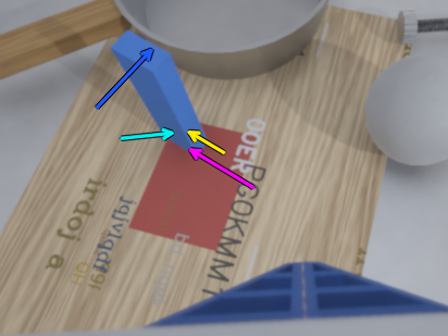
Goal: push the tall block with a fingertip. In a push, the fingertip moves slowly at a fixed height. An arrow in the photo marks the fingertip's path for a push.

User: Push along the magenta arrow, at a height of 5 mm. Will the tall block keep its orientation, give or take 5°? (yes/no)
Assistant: no
